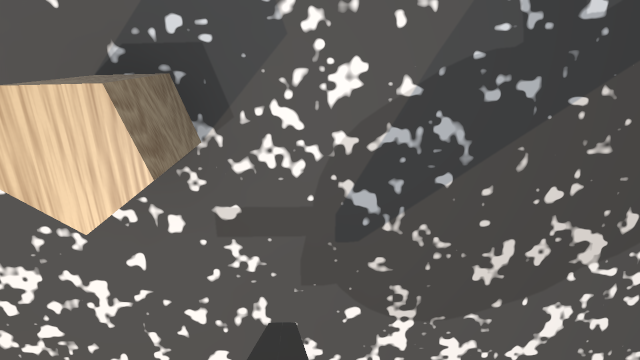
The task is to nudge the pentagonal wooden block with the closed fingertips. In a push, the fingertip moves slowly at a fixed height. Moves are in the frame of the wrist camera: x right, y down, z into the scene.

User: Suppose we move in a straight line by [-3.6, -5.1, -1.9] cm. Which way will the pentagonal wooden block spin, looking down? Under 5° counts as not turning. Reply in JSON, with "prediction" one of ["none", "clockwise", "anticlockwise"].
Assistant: {"prediction": "anticlockwise"}

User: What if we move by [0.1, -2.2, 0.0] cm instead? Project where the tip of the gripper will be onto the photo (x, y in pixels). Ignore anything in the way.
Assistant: [288, 260]
